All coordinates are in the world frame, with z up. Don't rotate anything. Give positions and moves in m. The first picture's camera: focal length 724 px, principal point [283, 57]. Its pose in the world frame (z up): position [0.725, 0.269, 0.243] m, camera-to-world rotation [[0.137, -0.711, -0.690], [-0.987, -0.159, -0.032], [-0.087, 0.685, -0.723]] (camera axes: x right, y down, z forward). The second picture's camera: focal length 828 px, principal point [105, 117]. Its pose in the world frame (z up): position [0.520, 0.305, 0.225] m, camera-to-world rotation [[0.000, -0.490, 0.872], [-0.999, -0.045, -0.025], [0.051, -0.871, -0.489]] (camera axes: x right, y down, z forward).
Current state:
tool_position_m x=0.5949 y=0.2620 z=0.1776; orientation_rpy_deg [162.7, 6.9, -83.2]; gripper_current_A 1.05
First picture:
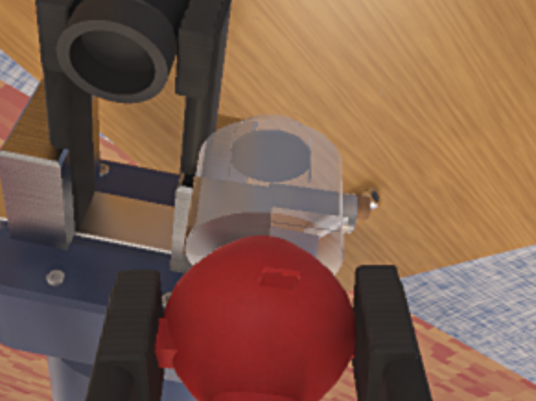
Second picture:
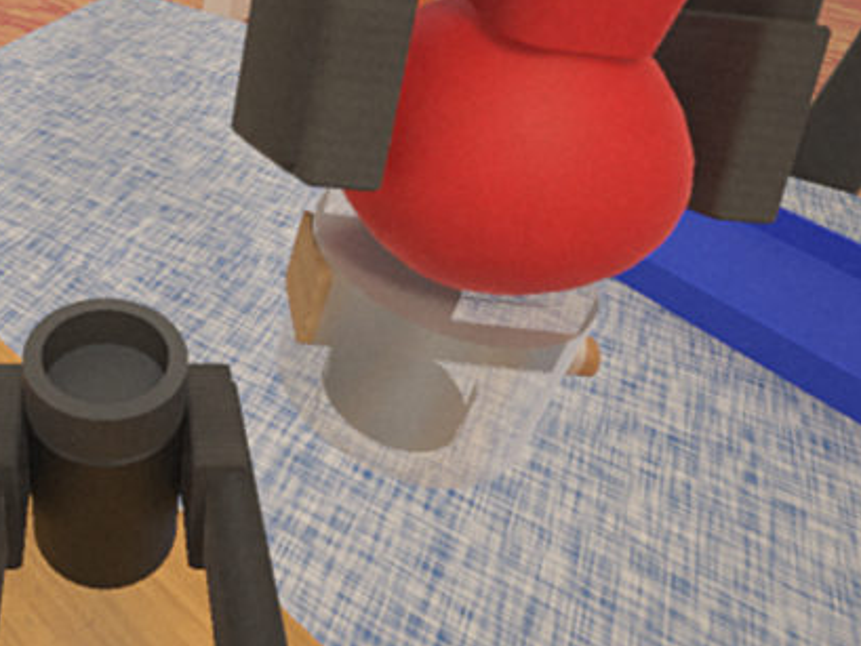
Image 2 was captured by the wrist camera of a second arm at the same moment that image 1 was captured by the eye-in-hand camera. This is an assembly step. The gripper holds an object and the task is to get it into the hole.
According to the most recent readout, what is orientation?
[162.7, 6.9, -83.2]

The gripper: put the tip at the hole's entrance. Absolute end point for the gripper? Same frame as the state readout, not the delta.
x=0.6076 y=0.2991 z=0.1746
